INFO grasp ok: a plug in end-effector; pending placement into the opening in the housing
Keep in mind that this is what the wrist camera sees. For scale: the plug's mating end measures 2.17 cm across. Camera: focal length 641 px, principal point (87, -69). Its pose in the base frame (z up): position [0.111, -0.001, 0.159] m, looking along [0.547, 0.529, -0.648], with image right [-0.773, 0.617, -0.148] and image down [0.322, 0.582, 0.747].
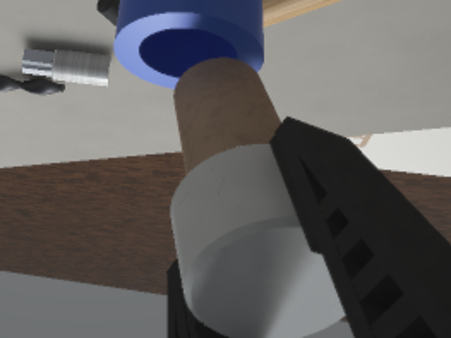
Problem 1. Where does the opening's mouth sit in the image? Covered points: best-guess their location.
(187, 55)
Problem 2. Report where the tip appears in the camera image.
(217, 93)
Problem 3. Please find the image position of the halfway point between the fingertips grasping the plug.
(252, 208)
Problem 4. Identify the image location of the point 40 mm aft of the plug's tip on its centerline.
(267, 251)
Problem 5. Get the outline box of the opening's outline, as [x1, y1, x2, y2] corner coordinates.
[139, 28, 237, 79]
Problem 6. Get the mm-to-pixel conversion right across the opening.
4.4
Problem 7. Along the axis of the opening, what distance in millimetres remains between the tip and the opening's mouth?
7 mm
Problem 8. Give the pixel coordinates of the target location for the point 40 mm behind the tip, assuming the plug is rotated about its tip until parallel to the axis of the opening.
(214, 290)
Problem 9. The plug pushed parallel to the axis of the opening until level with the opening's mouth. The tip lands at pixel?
(218, 66)
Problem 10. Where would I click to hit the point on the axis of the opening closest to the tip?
(186, 82)
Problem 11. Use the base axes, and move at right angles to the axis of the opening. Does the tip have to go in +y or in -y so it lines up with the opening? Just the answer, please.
-y
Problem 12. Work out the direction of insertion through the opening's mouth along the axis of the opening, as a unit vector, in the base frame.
[0.00, 0.00, -1.00]
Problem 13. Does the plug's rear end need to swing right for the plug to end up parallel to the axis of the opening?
no
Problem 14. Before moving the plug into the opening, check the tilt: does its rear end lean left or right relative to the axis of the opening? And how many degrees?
right, 12°
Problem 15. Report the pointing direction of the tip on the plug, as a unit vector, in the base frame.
[0.37, 0.20, -0.91]
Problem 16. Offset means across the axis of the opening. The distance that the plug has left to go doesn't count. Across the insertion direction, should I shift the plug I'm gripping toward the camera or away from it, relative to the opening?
I should shift it toward the camera.
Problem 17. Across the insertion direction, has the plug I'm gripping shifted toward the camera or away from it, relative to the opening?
It has shifted away from the camera.
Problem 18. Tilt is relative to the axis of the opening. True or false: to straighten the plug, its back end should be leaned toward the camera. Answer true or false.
false
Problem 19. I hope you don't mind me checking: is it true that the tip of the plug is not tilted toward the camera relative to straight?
Yes
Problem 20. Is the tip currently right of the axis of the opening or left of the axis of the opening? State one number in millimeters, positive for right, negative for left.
7
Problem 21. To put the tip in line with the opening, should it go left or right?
left
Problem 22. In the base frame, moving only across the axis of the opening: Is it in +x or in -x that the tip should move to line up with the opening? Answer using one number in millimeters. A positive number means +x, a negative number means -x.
4
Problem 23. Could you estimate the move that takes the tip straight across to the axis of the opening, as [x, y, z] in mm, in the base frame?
[3.9, -7.3, 0.0]
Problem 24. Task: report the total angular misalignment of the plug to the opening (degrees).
25°
